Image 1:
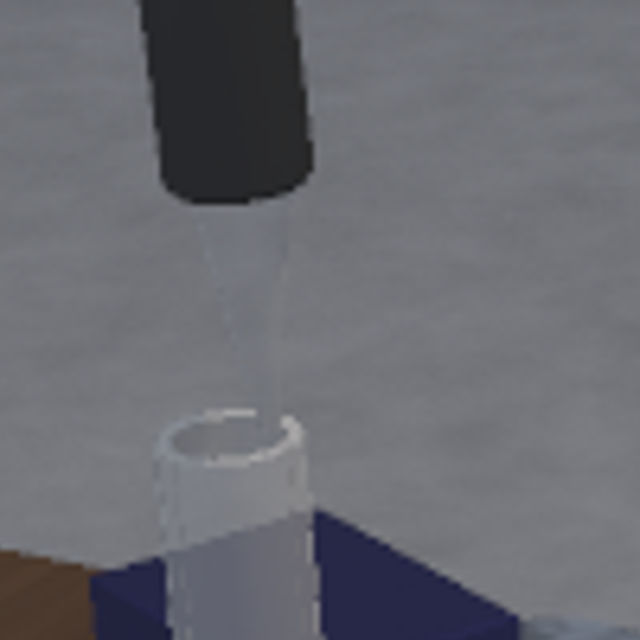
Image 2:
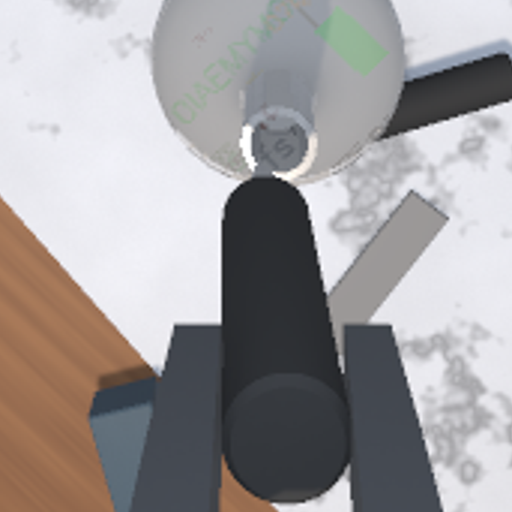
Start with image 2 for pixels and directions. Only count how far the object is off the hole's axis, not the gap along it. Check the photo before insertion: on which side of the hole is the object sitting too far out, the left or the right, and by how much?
The left, 3 mm
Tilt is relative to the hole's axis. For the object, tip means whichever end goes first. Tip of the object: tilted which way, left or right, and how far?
2.5° to the left
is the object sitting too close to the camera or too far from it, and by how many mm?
too far from the camera, 4 mm
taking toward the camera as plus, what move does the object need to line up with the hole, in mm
+4 mm
